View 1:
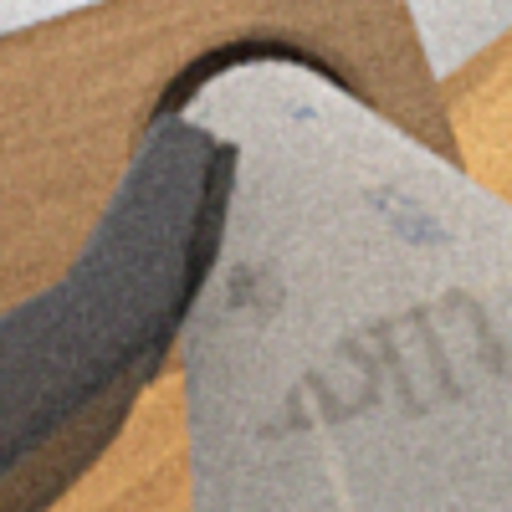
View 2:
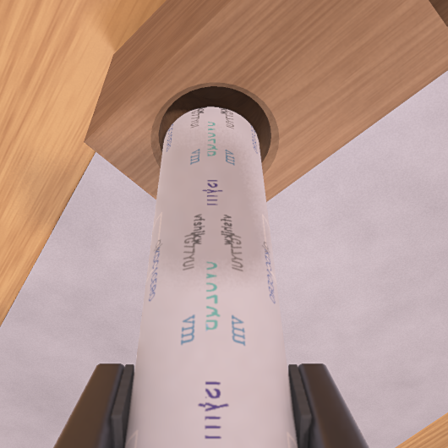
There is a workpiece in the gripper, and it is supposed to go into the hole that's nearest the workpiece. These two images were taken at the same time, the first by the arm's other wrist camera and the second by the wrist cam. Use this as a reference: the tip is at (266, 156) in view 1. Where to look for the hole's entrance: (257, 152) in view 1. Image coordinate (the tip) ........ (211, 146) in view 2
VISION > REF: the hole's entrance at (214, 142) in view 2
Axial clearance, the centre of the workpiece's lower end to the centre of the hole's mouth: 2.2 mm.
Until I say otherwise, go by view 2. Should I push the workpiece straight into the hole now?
Yes. It's lined up and straight, so guide it straight in.
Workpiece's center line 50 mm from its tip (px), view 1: (309, 232)
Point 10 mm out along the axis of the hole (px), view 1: (263, 163)
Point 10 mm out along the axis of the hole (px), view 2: (215, 162)
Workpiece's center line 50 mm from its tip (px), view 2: (211, 273)
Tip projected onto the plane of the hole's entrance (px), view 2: (211, 142)
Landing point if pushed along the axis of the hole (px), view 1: (264, 154)
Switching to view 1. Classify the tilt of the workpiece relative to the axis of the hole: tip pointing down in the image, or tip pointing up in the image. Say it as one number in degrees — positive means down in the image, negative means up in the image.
0
